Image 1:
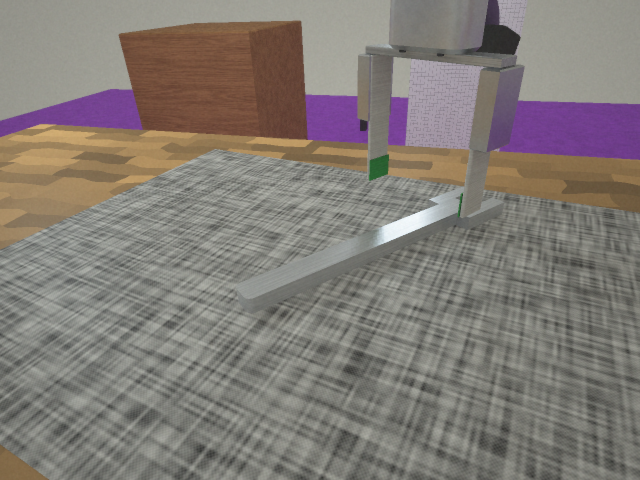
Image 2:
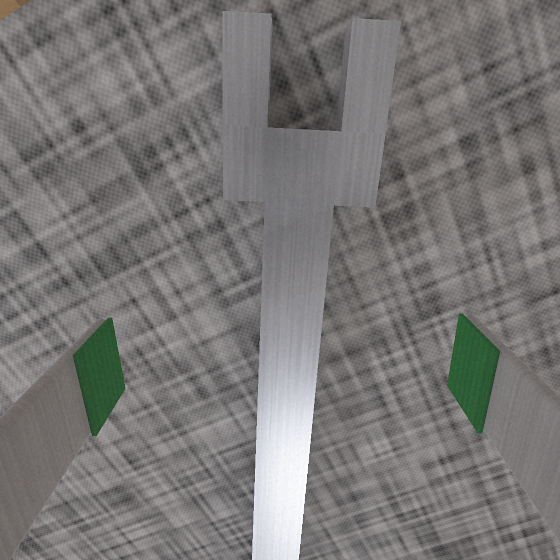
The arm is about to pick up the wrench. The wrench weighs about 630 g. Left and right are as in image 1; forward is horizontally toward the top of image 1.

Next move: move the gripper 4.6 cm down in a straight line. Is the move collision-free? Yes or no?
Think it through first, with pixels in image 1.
Path of the gripper's tip: (418, 193) to (414, 239)
Height above the table: 3.8 cm to -0.8 cm
After 3.8 cm, a finger hits the table at (469, 249).
Answer: No
